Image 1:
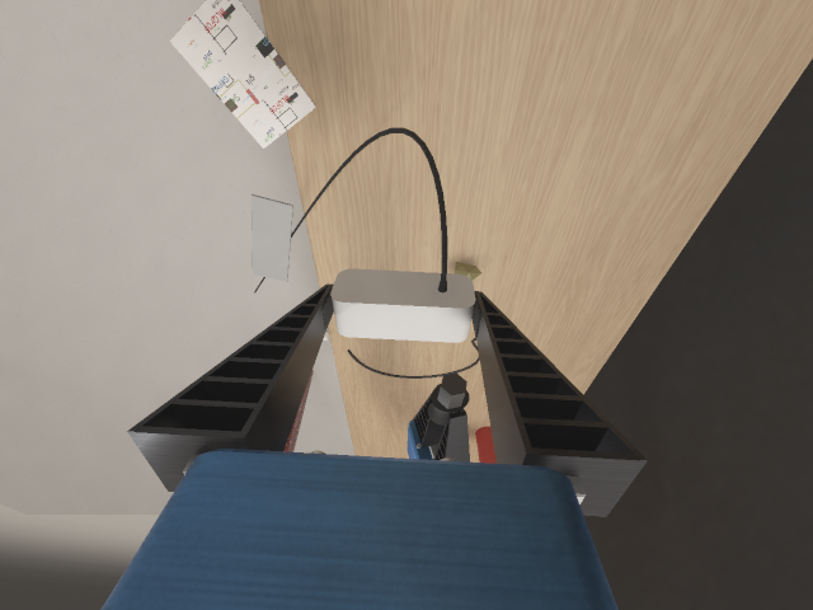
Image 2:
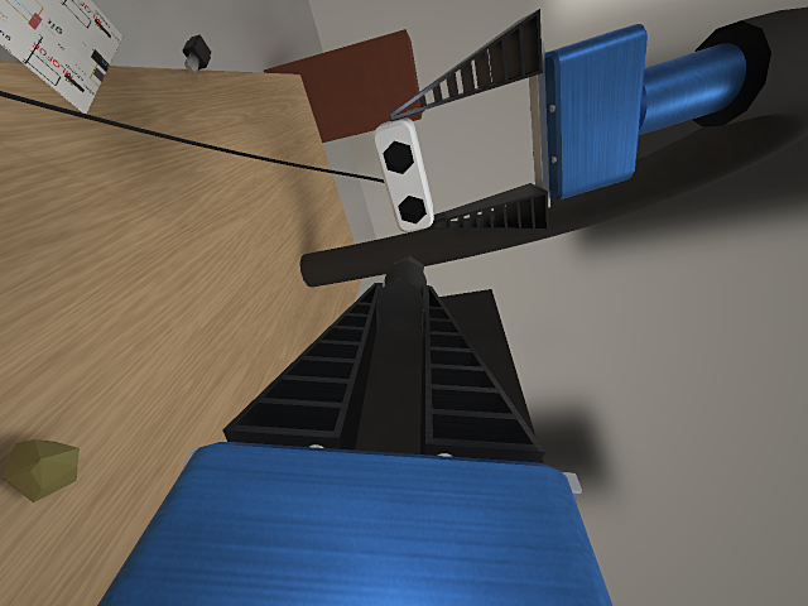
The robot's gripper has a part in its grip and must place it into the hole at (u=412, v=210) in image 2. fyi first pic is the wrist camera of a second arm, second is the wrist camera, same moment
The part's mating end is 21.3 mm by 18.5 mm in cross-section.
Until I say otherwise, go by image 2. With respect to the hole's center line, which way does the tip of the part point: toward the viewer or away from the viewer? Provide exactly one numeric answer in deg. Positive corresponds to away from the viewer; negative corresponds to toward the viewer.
+1
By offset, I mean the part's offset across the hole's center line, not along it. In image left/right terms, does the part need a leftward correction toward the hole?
Yes
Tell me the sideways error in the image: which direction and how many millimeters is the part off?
Right, 2.0 mm
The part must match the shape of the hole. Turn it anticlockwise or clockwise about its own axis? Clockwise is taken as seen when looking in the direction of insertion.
anticlockwise
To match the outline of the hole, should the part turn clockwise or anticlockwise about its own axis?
anticlockwise
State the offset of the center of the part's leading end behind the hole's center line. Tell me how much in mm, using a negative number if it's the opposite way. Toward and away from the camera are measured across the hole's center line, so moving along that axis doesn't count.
+17.8
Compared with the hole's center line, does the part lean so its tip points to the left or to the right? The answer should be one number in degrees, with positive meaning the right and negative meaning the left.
+4
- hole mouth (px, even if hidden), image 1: (438, 326)
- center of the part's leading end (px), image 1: (454, 384)
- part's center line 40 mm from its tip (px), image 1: (446, 409)
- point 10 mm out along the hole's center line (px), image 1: (436, 337)
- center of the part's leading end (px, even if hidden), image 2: (408, 271)
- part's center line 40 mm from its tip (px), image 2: (400, 304)
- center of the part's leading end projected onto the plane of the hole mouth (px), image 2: (412, 232)
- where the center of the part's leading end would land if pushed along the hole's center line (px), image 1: (466, 323)
